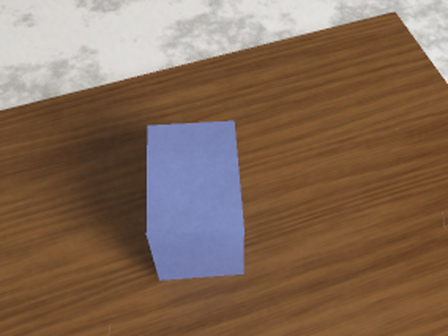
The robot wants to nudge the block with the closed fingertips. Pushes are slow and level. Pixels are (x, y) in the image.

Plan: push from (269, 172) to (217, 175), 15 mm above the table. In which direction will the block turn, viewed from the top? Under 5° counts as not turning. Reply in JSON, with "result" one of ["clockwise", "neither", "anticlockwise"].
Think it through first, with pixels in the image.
In the image, it goes mostly left.
The center of mass is at (196, 201). Projected to the push's height, it's at (197, 210).
The push's line passes above the center of mass.
Pushing left, above the center of mass, turns it counterclockwise.
Answer: {"result": "anticlockwise"}
